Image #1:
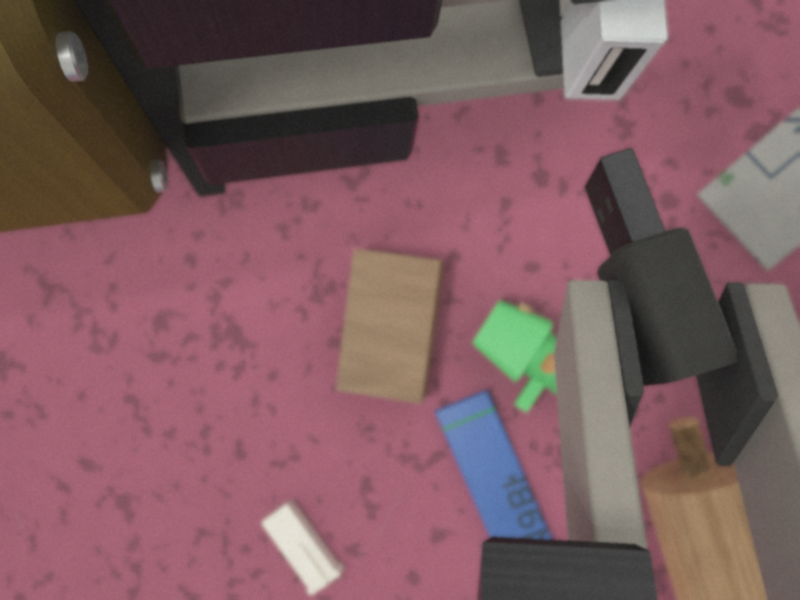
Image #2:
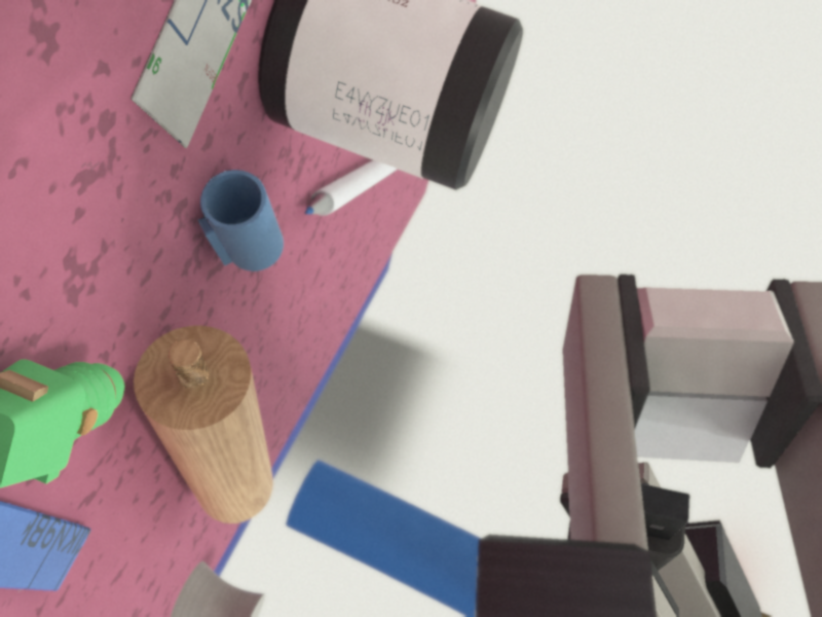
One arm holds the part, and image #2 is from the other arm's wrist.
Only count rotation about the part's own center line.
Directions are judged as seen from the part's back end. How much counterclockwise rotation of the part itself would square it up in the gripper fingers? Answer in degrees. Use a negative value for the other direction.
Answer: 0

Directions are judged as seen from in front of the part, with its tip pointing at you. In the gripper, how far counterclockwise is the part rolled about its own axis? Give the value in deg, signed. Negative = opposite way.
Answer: 0
